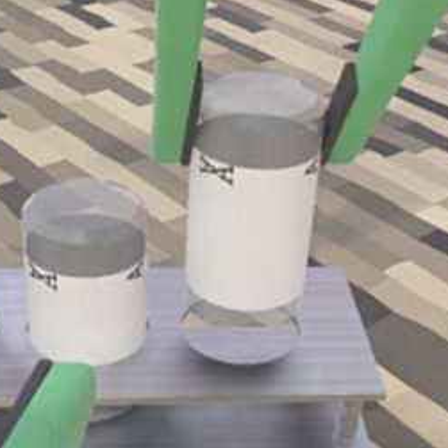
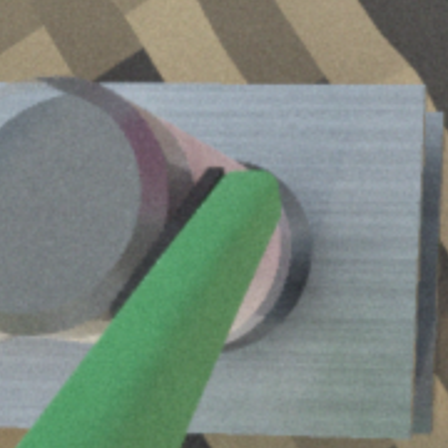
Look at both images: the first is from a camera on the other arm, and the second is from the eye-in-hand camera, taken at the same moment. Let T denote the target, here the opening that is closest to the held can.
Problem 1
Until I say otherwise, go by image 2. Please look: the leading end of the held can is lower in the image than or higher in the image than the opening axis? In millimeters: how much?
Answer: Lower, 0.6 mm
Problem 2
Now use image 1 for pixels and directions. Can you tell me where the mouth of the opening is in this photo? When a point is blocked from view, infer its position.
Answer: (240, 326)
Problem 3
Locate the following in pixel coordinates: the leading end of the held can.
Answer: (242, 304)
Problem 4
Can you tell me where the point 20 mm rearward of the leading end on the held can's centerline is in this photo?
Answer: (249, 225)
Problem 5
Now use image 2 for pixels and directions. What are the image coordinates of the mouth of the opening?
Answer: (216, 254)
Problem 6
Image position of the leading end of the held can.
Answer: (201, 253)
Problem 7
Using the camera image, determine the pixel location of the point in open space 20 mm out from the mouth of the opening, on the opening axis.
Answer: (165, 237)
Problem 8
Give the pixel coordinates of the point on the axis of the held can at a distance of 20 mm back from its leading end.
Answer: (145, 236)
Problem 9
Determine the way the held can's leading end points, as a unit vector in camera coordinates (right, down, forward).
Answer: [0.08, 0.22, 0.97]
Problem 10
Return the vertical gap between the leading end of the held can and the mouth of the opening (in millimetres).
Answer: 6.6 mm
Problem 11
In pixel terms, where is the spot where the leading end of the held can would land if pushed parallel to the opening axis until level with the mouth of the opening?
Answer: (216, 258)
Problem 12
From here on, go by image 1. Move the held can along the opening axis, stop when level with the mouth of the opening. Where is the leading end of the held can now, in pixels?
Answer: (240, 328)
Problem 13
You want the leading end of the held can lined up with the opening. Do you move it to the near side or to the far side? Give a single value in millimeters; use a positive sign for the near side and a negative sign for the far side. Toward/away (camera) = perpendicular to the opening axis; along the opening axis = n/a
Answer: -0.6
